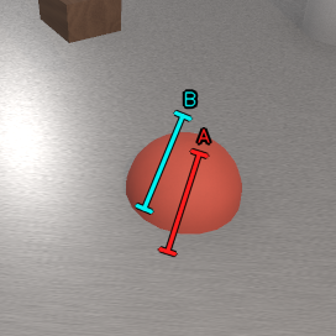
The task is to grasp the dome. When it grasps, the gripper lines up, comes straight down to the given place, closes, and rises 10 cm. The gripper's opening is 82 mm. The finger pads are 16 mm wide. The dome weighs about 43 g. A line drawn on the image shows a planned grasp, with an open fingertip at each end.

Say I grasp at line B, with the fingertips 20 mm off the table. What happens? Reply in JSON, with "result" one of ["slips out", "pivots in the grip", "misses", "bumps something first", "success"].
{"result": "slips out"}
